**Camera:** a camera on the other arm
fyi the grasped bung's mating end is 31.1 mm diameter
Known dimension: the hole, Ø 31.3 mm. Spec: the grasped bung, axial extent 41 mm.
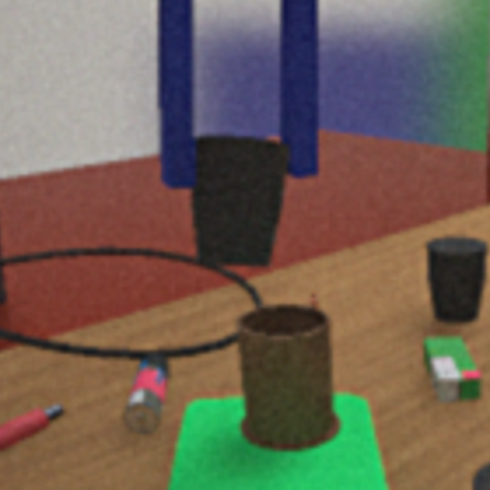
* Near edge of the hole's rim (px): [285, 335]
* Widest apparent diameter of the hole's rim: 87 px
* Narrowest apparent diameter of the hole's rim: 31 px
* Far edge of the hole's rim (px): [281, 305]

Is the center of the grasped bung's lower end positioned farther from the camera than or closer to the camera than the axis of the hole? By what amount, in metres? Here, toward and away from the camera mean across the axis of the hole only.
Unclear from this view: somewhere between 0.0240 m closer and 0.0090 m closer. I'd look again from closer, or from another side.
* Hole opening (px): [283, 319]
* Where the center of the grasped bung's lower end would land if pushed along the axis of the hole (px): [238, 338]
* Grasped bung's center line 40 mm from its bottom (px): [240, 144]

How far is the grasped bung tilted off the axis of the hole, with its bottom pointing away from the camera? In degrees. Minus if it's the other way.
-16
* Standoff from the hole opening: 0.0259 m
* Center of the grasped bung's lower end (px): [233, 265]
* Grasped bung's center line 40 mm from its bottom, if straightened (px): [228, 144]
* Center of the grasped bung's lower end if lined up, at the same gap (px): [280, 250]

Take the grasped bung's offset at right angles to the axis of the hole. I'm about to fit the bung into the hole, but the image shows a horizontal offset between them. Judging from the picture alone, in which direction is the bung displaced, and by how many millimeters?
Left, 16.2 mm.
